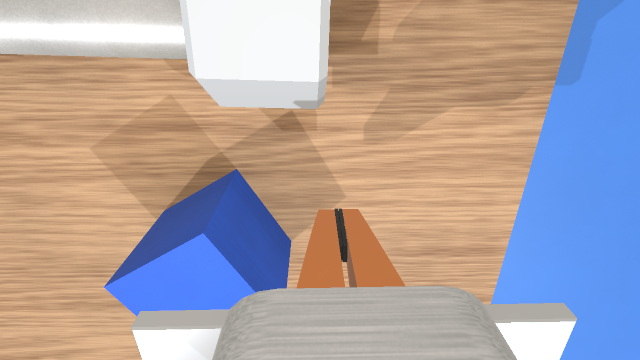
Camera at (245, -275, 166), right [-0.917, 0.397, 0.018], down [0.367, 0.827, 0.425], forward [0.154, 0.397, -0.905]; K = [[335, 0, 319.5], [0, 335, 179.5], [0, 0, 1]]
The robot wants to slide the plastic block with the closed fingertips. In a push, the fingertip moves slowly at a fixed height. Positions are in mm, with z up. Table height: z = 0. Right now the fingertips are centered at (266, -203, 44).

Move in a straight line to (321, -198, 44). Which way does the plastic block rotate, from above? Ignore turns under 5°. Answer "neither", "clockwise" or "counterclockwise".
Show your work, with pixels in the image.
The push goes from (338, 216) to (231, 266).
In the image, it goes mostly left.
The center of mass is at (215, 259). Projected to the push's height, it's at (208, 278).
The push's line passes through the center of mass.
Pushing left, through the center of mass, slides it with almost no turn.
Answer: neither

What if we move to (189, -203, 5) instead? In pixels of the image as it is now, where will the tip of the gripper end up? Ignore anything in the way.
(476, 120)

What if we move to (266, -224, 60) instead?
(318, 193)
